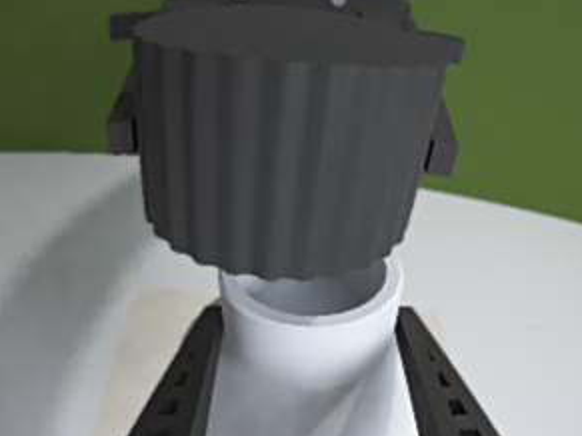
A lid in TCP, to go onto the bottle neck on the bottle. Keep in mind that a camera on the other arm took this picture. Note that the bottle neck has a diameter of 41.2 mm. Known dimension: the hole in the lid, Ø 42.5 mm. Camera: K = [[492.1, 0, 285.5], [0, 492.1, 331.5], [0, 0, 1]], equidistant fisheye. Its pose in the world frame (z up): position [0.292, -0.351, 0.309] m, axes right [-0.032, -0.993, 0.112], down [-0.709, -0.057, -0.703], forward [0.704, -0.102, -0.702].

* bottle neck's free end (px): [310, 264]
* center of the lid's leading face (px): [277, 197]
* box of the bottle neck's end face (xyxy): [221, 217, 399, 326]
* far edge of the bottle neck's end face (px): [309, 217]
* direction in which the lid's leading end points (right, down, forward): [-0.08, 0.70, 0.71]
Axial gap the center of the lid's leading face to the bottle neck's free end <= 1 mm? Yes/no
no
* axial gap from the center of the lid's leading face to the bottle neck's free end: 21 mm
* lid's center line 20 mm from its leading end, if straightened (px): [275, 92]
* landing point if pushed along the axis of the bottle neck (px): [278, 287]
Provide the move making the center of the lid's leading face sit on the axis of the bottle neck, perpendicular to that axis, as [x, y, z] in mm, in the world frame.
[7.9, -7.2, 0.8]
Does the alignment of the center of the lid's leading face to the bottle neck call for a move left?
no
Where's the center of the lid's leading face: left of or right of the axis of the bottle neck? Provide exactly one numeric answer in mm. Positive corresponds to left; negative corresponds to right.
7
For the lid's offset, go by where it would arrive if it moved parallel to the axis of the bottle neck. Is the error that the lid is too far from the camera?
No
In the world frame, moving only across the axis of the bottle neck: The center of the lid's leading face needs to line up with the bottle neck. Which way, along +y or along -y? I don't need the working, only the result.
-y
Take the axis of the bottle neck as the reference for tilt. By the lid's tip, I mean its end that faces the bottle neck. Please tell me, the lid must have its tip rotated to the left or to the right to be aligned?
To the right.
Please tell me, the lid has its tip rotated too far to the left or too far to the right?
Too far to the left.
